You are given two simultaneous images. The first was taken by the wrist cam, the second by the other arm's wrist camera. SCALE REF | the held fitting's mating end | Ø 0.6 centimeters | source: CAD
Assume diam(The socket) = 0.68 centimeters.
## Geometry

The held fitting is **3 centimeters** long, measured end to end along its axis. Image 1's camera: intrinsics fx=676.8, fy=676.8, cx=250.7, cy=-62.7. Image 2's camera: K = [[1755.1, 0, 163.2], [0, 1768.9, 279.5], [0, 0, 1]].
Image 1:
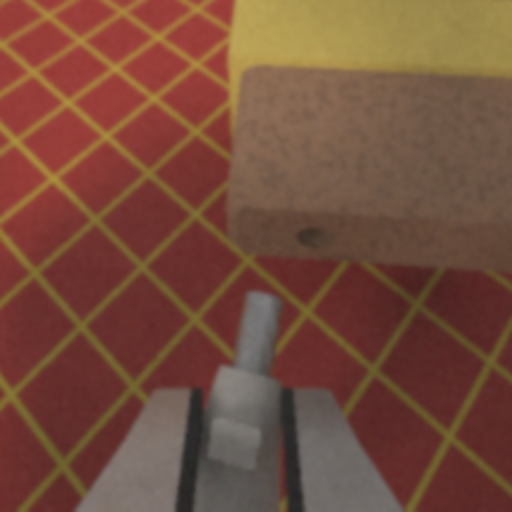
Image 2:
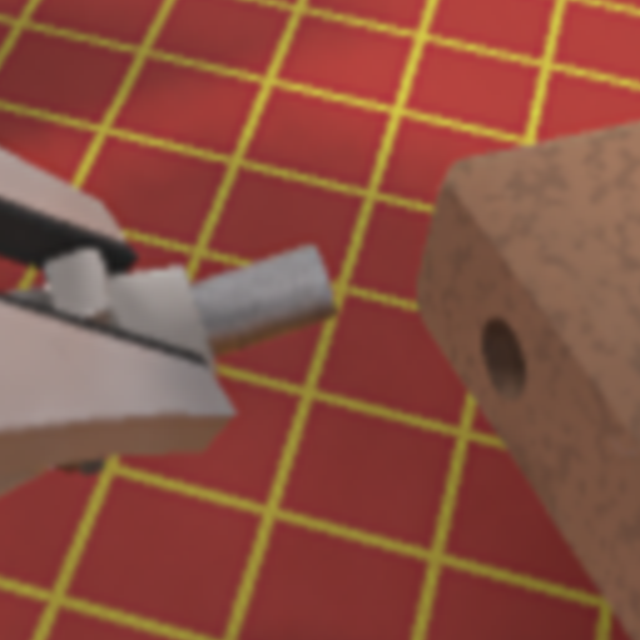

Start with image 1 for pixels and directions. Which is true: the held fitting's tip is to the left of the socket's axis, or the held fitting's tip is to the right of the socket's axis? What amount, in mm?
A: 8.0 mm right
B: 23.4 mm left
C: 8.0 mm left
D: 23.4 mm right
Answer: C
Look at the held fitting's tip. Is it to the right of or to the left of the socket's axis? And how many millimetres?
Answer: Left, 8.0 mm
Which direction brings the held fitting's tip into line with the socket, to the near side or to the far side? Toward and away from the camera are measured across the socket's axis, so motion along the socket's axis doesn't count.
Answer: Far side
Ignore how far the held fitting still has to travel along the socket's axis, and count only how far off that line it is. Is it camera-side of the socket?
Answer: Yes.
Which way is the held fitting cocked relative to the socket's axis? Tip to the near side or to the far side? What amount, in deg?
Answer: Near side, 18°
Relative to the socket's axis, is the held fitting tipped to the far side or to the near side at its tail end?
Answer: Far side
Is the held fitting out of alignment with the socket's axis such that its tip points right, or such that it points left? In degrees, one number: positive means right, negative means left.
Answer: 9
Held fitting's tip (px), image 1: (265, 296)
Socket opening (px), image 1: (315, 238)
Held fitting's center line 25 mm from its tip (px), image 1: (226, 501)
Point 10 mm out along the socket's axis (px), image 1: (316, 297)
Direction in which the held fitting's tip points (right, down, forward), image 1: [0.22, -0.81, 0.55]
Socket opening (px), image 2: (503, 359)
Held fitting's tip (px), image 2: (325, 280)
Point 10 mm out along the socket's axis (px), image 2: (391, 387)
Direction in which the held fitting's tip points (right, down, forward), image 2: [0.95, -0.31, -0.03]
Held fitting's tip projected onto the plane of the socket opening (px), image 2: (466, 247)
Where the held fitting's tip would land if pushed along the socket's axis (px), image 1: (269, 219)
